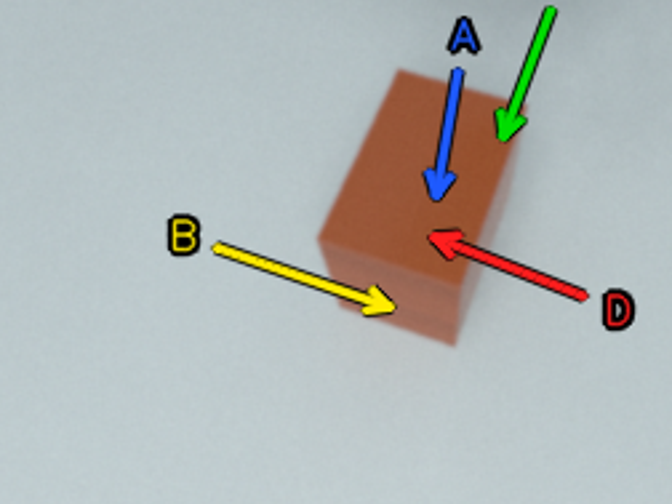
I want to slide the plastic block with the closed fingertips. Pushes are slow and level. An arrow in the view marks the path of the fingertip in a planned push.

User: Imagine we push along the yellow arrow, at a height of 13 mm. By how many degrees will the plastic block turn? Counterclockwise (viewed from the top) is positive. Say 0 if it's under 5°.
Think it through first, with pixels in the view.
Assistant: The push goes from (217, 247) to (389, 307).
In the view, it goes mostly right.
The center of mass is at (427, 212). Projected to the push's height, it's at (427, 231).
The push's line passes below the center of mass.
Pushing right, below the center of mass, turns it counterclockwise.
Answer: 41
